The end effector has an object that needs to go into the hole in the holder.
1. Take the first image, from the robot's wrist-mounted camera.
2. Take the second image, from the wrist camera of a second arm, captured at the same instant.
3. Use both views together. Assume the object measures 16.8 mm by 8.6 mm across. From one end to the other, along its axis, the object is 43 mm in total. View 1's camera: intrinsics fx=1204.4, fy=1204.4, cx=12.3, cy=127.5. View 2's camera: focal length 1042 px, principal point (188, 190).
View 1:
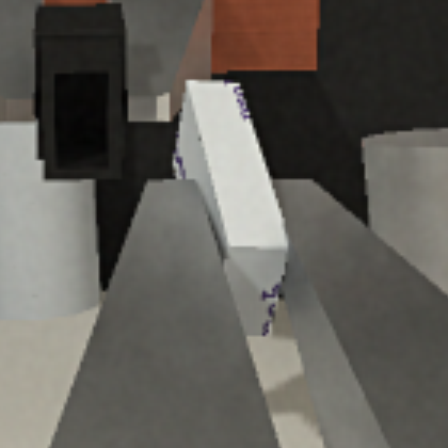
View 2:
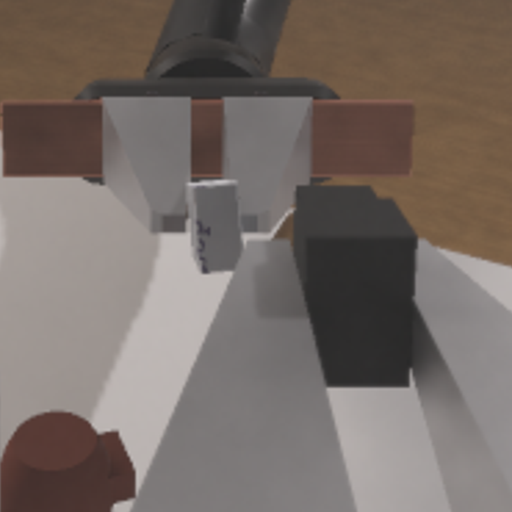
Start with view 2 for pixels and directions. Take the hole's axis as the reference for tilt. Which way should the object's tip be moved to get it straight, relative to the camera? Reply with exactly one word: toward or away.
away
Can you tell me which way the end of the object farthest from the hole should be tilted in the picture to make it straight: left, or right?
Right
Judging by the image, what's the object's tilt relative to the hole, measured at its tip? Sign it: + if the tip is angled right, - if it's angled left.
6°
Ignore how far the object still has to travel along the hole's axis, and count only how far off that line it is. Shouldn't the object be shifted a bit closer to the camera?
No
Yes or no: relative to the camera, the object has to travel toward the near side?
No
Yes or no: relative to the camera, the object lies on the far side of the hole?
No
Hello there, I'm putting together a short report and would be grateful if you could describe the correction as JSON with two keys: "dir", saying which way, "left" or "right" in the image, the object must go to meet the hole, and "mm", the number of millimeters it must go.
{"dir": "right", "mm": 19.9}
